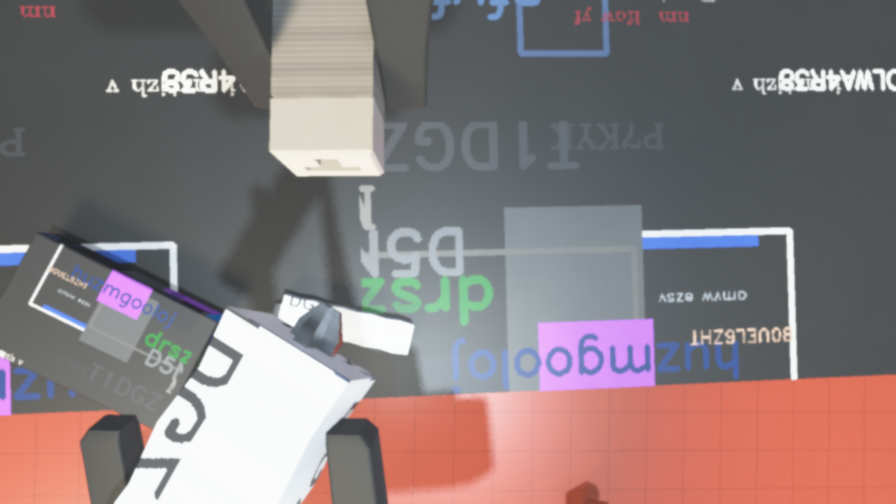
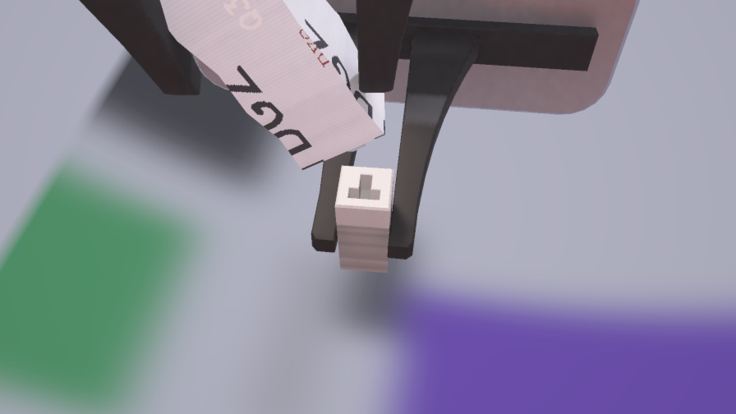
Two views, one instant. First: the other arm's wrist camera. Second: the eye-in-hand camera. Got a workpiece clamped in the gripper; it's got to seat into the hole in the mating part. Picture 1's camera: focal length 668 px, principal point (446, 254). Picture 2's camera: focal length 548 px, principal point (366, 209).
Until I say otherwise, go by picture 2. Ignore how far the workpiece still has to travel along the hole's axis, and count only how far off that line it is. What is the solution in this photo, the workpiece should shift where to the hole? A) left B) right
B
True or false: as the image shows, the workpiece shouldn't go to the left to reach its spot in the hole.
True
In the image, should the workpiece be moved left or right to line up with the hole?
Right
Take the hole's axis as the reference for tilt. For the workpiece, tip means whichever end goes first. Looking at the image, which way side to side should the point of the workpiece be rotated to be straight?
Left
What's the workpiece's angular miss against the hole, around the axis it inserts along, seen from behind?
6 degrees counterclockwise
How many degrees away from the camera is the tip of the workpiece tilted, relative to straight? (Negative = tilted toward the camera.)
-4°
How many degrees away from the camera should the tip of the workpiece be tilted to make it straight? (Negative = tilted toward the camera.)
4°
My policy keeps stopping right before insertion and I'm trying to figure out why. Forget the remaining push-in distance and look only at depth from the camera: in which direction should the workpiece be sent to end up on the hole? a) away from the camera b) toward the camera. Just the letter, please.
a
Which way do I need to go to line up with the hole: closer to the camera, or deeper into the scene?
Deeper into the scene.
